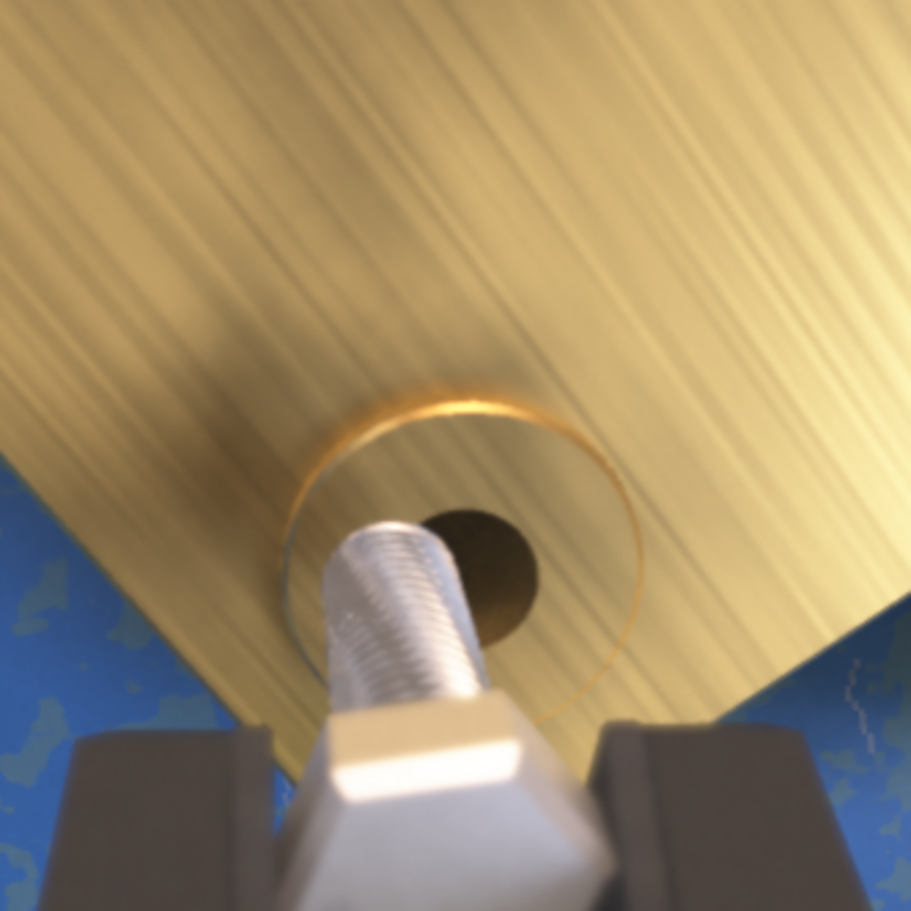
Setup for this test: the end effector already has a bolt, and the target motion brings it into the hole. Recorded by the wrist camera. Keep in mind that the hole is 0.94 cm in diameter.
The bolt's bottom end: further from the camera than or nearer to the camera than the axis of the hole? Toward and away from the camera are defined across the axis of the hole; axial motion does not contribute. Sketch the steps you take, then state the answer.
Tip at (389, 584), hole at (462, 582)
Gap along the axis ≈ 6.4 mm
Pushed straight in, it lands at (384, 546)
Its miss has a component of 50.0 px nearer to the camera
Scale that way ≈ 15.35 px/mm
Offset = 50.0 / 15.35 = 3.3 mm
So: nearer

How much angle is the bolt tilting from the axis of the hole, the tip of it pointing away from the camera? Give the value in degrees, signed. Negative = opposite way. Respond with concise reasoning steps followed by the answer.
Tip at (389, 584)
30 mm back along its center line: (439, 862)
If it were straight, that would be at (425, 846)
The difference has a component of 18.4 px further from the camera
At about 20.91 px/mm, that's 18.4 / 20.91 = 0.9 mm
Its back end leans asin(0.9 / 30) = 2° that way, so its tip points nearer to the camera
So: -2
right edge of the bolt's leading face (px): (455, 570)
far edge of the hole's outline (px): (475, 650)
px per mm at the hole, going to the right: 16.4
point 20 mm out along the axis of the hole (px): (497, 724)
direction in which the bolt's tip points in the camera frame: [-0.01, -0.45, 0.89]
